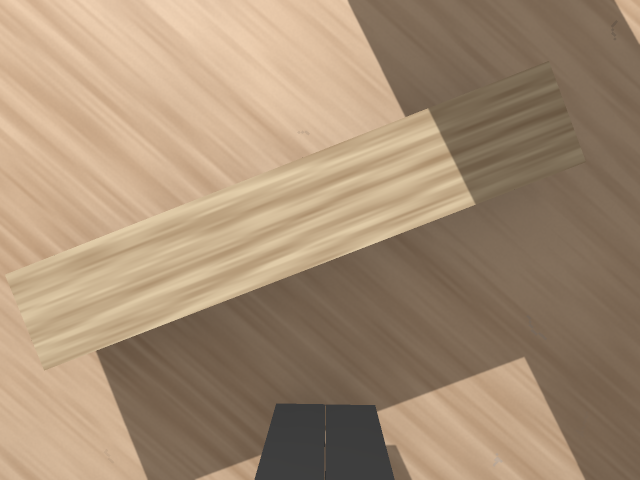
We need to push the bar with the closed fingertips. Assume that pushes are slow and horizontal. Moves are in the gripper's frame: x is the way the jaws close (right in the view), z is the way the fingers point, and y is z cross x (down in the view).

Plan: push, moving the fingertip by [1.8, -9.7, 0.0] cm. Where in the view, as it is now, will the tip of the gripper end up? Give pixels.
[399, 63]

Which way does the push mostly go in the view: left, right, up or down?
up

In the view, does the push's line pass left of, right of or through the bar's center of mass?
Right of it

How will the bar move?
It slides, and turns counterclockwise by about 30° (seen from above).

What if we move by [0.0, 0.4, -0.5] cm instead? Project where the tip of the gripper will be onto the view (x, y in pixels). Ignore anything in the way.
[325, 447]

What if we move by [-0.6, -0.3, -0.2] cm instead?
[301, 416]

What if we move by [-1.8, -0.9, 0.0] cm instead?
[260, 390]
